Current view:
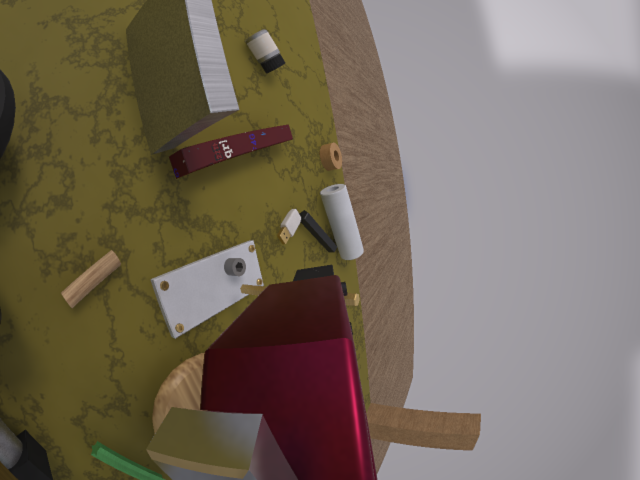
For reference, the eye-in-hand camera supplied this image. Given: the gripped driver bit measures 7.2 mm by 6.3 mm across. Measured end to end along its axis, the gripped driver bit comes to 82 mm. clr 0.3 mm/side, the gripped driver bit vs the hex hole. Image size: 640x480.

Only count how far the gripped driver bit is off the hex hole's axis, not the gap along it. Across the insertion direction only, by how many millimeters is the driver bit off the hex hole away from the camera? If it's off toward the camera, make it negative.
-1.8 mm
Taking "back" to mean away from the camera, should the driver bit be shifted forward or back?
back
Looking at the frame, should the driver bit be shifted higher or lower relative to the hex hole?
Higher
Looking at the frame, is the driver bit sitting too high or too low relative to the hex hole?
Too low
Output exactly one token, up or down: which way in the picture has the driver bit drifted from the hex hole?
down
